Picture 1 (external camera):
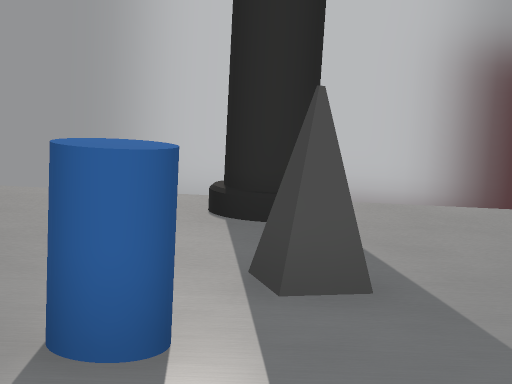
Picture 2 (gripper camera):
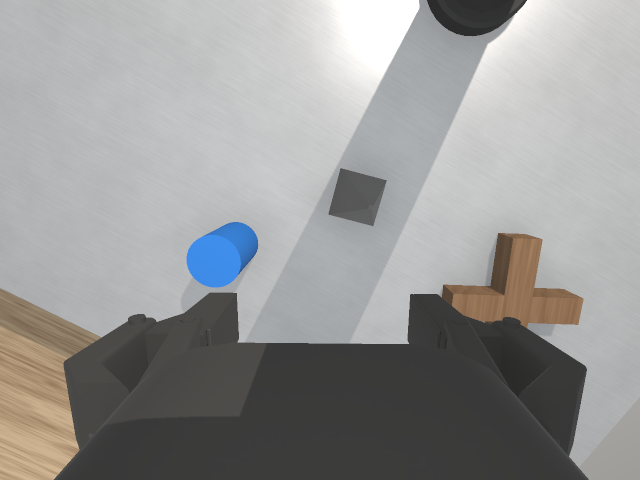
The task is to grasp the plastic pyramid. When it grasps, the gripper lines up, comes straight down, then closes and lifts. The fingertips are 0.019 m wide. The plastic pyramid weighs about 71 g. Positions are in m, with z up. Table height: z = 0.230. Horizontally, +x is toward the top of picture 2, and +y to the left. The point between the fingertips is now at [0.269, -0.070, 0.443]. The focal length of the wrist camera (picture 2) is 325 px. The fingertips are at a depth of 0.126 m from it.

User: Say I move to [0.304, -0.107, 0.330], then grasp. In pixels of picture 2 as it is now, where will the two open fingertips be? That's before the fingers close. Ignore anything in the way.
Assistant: [329, 201] and [422, 201]

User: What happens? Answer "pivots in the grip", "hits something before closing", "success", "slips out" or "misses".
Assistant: misses

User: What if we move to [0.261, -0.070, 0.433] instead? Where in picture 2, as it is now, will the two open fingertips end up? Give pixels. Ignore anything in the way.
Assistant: [244, 325] and [401, 326]

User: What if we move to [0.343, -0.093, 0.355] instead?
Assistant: [307, 140] and [416, 140]
